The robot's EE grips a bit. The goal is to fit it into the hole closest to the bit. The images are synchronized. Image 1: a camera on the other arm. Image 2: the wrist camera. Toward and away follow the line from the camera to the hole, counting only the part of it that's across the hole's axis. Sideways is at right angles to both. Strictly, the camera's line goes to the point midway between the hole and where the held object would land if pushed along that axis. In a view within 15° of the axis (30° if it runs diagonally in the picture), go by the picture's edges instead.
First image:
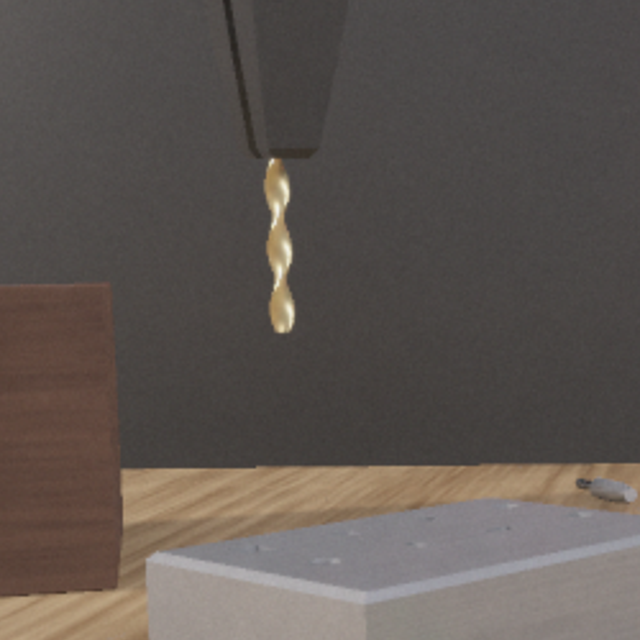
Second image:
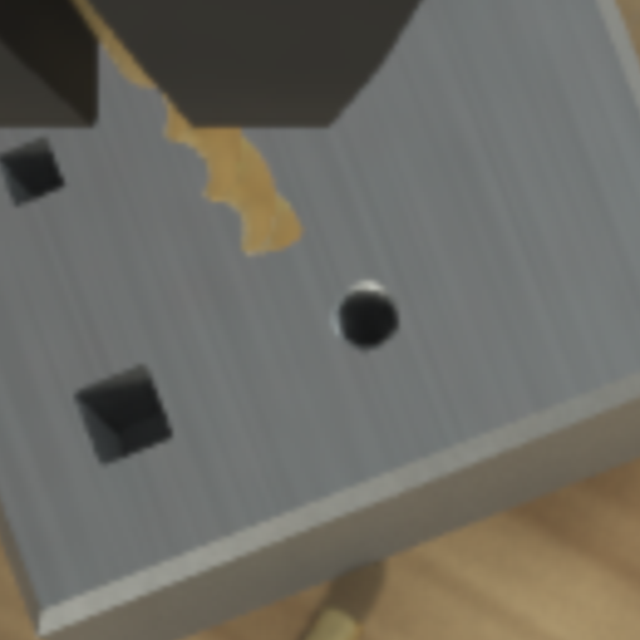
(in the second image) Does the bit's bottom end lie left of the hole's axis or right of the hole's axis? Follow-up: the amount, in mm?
left, 3.1 mm
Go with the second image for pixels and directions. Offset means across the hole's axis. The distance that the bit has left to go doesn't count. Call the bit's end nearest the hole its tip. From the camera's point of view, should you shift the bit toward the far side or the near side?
The far side
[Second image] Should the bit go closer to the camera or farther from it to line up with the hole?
Farther
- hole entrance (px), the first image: (324, 561)
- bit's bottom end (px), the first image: (283, 331)
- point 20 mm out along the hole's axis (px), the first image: (320, 453)
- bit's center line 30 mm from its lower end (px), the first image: (276, 161)
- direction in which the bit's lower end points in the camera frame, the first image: [0.02, 1.00, 0.09]
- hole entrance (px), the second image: (365, 316)
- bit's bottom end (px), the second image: (271, 236)
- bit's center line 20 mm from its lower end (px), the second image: (207, 134)
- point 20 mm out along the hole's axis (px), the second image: (326, 246)
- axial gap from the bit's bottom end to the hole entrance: 42.3 mm
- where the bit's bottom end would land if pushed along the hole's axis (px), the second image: (365, 387)
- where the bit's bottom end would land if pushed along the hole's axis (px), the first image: (292, 565)
